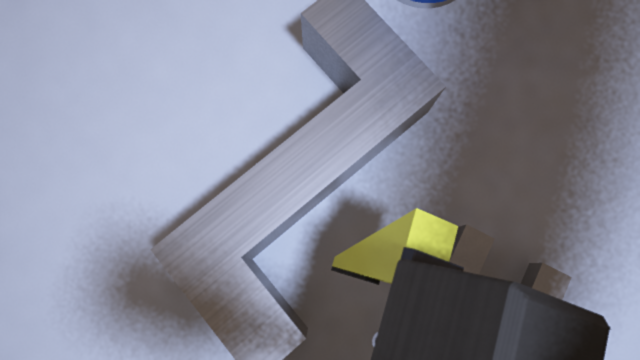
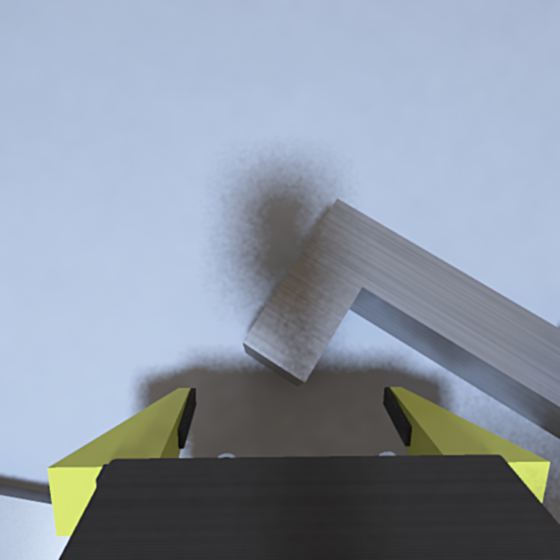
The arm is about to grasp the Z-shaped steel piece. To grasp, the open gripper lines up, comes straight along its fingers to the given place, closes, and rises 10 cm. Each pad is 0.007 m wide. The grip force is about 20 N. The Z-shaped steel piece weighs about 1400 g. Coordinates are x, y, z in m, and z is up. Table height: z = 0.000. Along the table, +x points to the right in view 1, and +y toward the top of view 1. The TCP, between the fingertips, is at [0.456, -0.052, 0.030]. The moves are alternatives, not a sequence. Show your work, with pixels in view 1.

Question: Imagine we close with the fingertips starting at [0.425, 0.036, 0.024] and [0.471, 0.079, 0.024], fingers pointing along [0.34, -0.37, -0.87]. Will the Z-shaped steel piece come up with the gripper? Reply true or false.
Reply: Open fingertips: [240, 131] and [348, 39]
Their height above the table: 0.024 m
Way in: a finger hits the Z-shaped steel piece at [336, 15].
Answer: false

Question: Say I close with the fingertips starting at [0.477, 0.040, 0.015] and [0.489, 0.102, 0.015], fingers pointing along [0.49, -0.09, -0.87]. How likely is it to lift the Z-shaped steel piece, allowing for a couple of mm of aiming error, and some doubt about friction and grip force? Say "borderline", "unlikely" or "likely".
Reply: Open fingertips: [360, 130] and [384, 3]
Their height above the table: 0.015 m
Way in: a finger hits the Z-shaped steel piece at [331, 112].
Answer: unlikely
